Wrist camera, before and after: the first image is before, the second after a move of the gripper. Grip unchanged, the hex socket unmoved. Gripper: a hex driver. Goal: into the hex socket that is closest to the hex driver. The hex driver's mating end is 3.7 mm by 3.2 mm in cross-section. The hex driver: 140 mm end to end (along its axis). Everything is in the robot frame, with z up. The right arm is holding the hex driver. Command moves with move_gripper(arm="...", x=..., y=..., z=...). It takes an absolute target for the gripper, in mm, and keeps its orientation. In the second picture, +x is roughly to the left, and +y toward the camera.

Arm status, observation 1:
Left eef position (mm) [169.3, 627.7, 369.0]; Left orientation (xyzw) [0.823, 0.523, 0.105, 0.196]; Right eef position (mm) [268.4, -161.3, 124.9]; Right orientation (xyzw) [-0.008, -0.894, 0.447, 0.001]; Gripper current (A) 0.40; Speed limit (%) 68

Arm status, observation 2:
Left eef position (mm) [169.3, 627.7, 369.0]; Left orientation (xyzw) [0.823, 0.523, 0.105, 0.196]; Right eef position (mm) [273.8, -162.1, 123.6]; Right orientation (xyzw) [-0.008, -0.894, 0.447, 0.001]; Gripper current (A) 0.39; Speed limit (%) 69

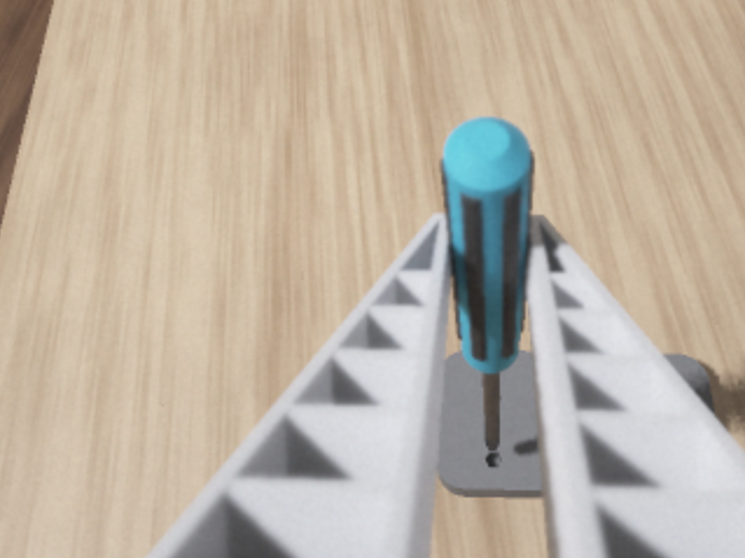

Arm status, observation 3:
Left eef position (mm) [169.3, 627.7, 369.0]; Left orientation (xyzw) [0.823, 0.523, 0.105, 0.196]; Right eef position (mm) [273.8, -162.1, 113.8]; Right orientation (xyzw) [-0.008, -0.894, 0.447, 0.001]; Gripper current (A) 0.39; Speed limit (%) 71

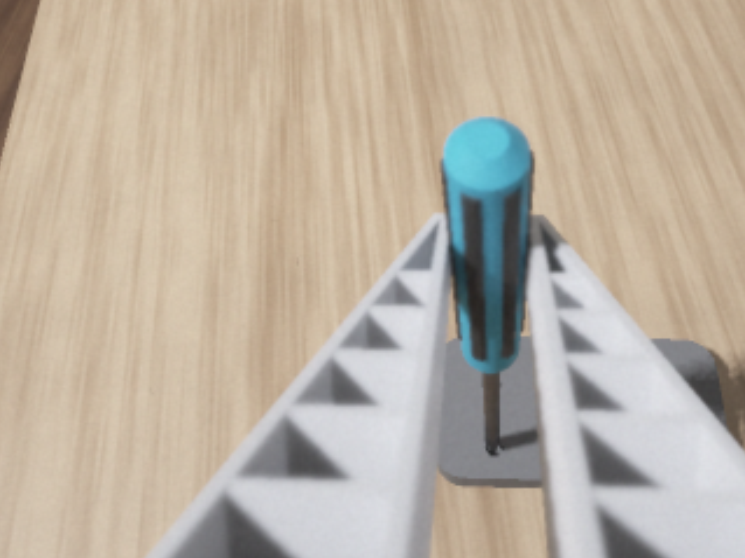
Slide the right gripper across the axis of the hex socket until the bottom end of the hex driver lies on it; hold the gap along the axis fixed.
move_gripper(arm="right", x=273.3, y=-161.8, z=113.8)

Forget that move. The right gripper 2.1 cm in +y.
move_gripper(arm="right", x=273.8, y=-141.1, z=113.8)
